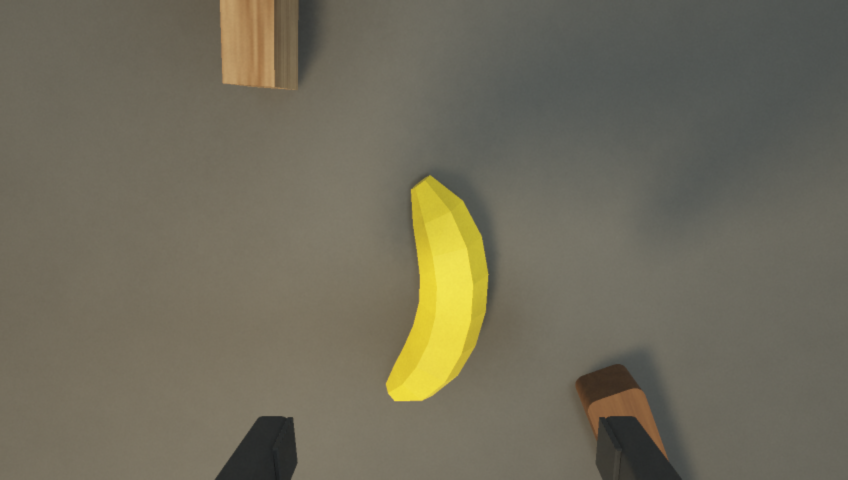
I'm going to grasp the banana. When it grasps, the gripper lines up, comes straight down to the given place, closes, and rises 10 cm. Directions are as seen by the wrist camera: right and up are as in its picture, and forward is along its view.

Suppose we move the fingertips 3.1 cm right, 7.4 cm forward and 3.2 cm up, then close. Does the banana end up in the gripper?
Yes
